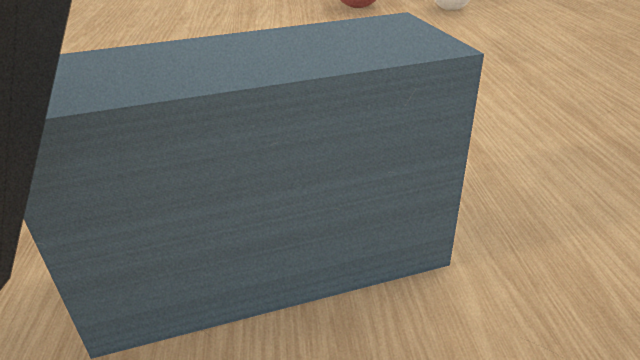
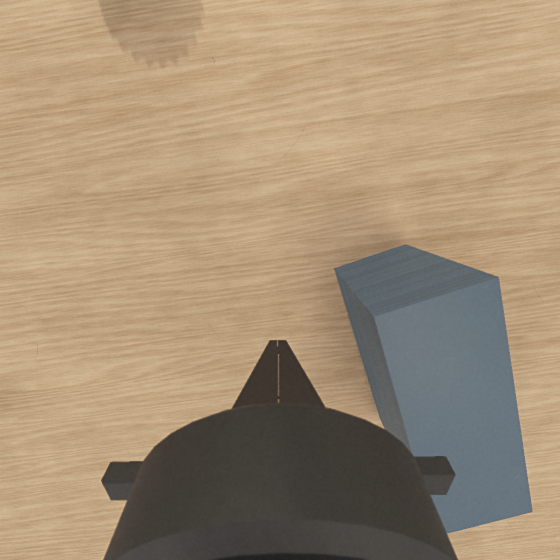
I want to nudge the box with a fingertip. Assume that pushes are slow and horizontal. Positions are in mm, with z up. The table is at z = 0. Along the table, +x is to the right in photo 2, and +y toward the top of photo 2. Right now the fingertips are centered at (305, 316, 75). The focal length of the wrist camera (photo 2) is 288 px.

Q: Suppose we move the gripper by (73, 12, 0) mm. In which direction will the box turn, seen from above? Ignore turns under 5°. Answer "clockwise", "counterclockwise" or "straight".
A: clockwise

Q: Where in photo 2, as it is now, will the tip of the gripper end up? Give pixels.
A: (434, 321)

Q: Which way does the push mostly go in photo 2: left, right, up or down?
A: right

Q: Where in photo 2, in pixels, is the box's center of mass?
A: (418, 372)

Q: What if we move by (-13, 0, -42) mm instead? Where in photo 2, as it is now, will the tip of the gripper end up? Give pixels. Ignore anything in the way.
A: (256, 312)

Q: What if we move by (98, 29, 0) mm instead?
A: (493, 285)

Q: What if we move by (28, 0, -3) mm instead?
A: (335, 342)

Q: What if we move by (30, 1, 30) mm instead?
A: (357, 381)

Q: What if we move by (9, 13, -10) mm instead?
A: (295, 311)

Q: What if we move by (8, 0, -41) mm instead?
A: (291, 312)

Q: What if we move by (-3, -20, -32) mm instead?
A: (273, 349)
